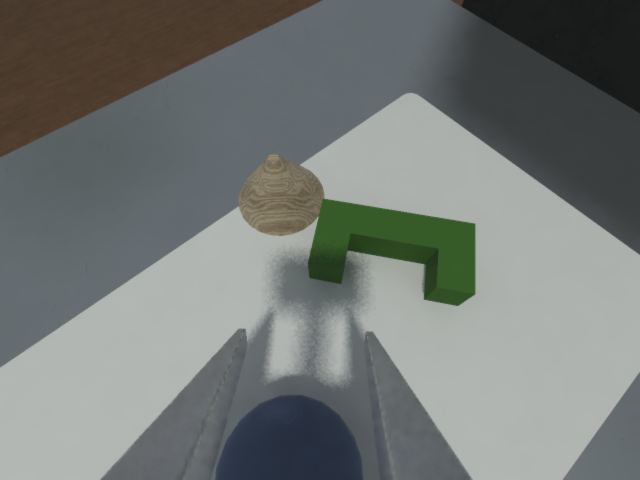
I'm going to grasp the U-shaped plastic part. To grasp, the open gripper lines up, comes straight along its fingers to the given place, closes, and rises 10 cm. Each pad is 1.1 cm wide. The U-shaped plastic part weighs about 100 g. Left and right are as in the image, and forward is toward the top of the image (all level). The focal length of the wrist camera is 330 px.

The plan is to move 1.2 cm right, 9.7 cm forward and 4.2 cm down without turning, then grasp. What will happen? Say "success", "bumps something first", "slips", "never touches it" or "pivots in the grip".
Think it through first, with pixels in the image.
Open fingertips: [292, 197] and [367, 198]
Their height above the table: 4.6 cm
Way in: clear.
Between the pads: nothing. They close 1.6 cm to the side of it.
Answer: never touches it
